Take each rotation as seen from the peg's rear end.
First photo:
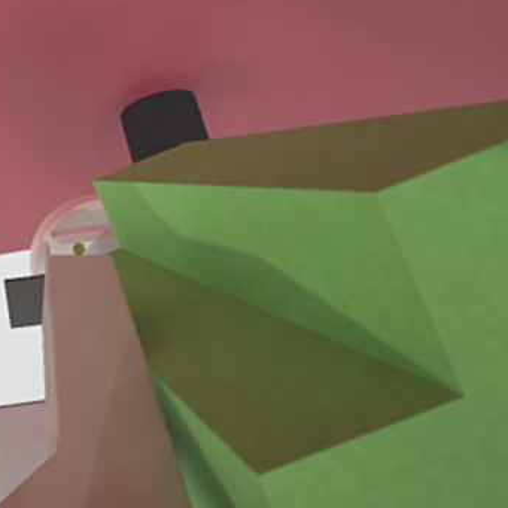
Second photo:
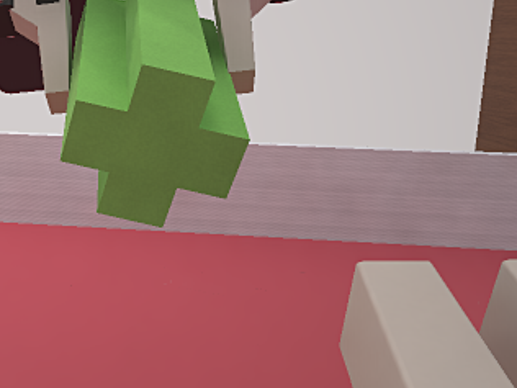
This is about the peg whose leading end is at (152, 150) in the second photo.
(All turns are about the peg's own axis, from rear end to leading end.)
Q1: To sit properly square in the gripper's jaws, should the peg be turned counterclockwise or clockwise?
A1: Clockwise
